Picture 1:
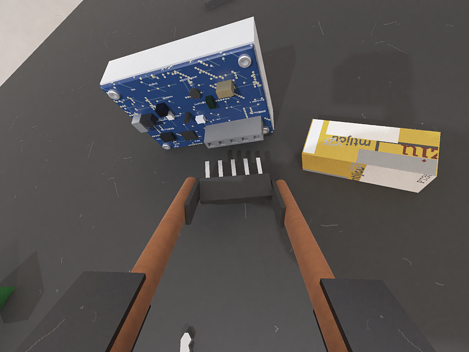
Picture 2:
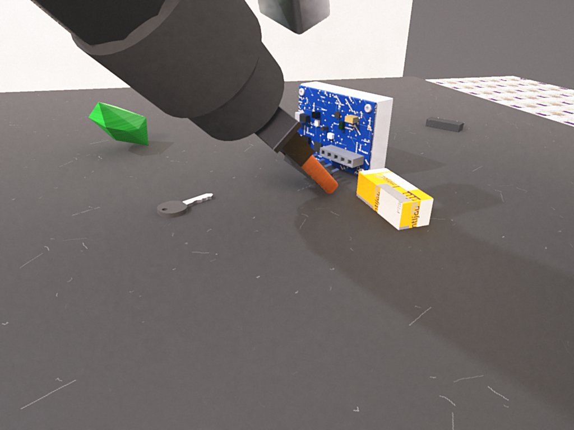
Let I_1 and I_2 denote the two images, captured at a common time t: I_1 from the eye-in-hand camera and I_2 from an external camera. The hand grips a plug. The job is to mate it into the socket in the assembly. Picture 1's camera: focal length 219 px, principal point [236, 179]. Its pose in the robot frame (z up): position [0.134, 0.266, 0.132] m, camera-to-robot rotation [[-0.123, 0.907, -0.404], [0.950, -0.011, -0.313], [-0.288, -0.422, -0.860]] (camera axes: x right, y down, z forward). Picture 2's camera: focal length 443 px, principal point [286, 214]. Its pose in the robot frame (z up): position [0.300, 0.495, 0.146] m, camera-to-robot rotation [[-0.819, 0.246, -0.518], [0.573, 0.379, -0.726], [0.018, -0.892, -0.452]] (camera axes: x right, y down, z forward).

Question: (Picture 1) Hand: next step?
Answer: Tilt the plug's rear end 7° left, pivoting on its leading end. Roll it 18° counterclockwise, as seen from its rear end. Shift the plug 1.1 mm to the far side. Then guide it straight in.
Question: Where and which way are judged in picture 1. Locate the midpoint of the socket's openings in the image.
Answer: [233, 141]
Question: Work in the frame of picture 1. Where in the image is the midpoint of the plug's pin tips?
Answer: [232, 160]
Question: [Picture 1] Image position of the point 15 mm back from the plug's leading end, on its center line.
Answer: [234, 181]
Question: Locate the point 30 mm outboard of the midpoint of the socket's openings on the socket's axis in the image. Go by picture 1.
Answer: [231, 182]
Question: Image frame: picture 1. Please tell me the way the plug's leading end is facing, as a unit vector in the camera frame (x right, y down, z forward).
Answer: [-0.09, -0.88, 0.46]
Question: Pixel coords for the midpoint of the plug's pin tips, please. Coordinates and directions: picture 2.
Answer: [323, 160]
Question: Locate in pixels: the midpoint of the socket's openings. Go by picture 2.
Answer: [335, 157]
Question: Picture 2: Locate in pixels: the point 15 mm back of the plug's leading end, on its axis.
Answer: [312, 164]
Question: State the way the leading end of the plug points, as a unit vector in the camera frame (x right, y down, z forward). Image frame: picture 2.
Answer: [0.67, -0.33, 0.66]
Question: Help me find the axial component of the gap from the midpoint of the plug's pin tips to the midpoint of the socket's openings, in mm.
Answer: 15.5 mm
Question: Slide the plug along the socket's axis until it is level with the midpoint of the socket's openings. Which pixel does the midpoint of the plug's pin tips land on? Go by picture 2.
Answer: [336, 156]
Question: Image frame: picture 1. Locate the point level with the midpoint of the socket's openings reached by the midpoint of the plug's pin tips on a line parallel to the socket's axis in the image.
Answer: [233, 140]
